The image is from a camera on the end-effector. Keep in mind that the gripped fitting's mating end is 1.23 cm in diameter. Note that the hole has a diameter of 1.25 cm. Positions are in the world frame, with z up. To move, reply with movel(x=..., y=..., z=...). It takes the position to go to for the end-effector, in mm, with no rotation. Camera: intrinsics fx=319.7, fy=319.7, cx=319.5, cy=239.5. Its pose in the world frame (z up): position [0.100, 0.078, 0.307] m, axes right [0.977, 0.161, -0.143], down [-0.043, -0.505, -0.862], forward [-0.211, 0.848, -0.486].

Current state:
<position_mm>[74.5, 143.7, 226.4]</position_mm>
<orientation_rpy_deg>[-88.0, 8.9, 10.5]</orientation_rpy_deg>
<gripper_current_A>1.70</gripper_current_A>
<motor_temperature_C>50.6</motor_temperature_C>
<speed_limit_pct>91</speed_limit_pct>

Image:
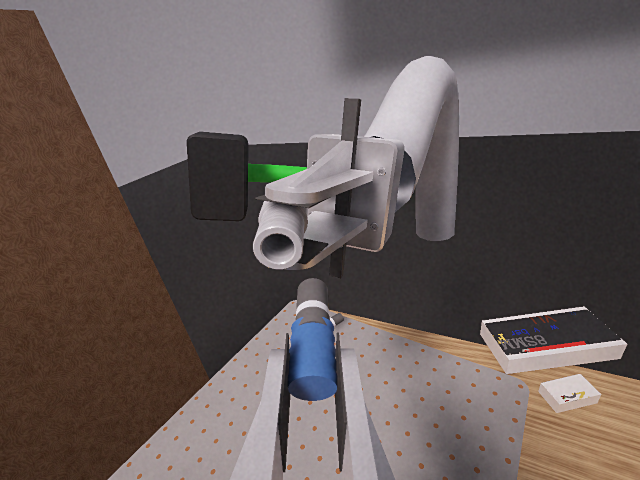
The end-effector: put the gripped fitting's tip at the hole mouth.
movel(x=64.5, y=142.4, z=247.2)

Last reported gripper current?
1.70 A
